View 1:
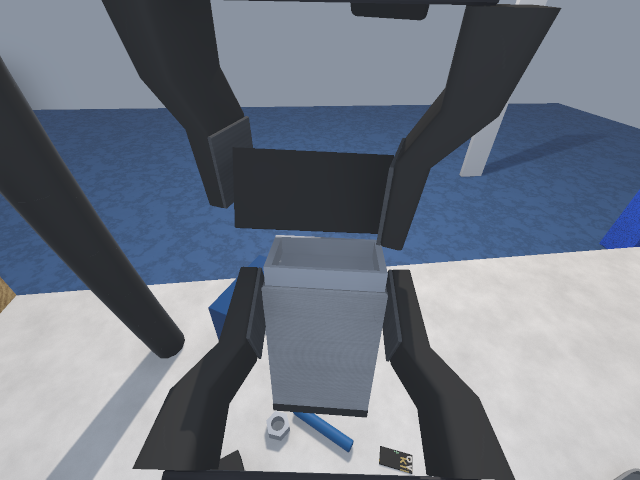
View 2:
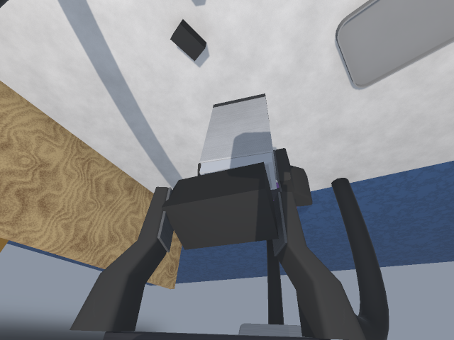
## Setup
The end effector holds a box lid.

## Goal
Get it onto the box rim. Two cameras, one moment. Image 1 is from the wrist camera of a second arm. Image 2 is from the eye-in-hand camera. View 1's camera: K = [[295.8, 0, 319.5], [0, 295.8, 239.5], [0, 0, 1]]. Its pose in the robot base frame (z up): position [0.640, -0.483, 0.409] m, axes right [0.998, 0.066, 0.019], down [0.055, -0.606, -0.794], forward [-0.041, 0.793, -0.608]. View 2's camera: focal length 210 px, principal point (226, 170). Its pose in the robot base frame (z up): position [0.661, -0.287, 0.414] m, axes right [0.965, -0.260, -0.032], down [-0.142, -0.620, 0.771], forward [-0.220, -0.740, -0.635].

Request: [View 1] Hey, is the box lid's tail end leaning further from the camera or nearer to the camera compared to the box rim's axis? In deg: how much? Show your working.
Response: If it were straight, the box lid would be seen about 63° from end-on
It's seen about 78° from end-on
Its tail end leans 78 - 63 = 15° further from the camera, so its leading end points nearer to the camera
Answer: 15° further

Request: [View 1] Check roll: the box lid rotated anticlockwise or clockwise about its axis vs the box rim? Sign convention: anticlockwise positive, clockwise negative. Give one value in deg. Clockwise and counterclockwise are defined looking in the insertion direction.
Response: 4

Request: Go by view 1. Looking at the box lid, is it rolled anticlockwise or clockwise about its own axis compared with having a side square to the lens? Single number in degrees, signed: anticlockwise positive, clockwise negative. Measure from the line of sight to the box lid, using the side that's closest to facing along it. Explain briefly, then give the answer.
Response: Across its leading end, its midline runs from (245, 219) to (376, 225)
Square to the camera, that would run from (245, 219) to (376, 225)
So it's rolled about 0°
Answer: 0

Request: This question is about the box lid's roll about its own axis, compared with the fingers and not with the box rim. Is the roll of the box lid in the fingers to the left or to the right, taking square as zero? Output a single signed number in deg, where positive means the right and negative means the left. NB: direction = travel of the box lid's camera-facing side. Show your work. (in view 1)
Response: Across its leading end, its midline runs from (245, 219) to (376, 225)
Square in the fingers, that would run from (253, 215) to (377, 230)
So it's rolled about 19° to the right
Answer: 19

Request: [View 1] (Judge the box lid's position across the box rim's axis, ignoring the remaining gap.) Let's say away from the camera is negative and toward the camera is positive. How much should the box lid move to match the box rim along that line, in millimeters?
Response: +3.4 mm

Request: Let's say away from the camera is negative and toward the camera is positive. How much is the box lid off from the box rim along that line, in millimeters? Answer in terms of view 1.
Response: -3.4 mm

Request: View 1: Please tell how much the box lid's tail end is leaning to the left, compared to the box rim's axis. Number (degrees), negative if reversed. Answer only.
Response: -1
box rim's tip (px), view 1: (326, 252)
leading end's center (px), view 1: (311, 222)
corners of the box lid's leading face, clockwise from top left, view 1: (234, 228), (253, 212), (370, 218), (385, 234)
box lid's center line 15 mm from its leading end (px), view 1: (312, 183)
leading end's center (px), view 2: (226, 192)
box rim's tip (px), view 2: (238, 180)
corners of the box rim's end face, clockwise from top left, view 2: (199, 172), (272, 161), (276, 189), (211, 196)
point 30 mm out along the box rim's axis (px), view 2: (237, 221)
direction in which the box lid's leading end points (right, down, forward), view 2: [0.12, -0.48, 0.87]
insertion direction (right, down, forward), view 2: [0.07, -0.69, 0.72]
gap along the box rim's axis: 11.4 mm
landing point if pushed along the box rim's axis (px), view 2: (228, 178)
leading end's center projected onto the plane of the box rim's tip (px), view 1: (311, 247)

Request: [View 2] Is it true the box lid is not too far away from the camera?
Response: Yes
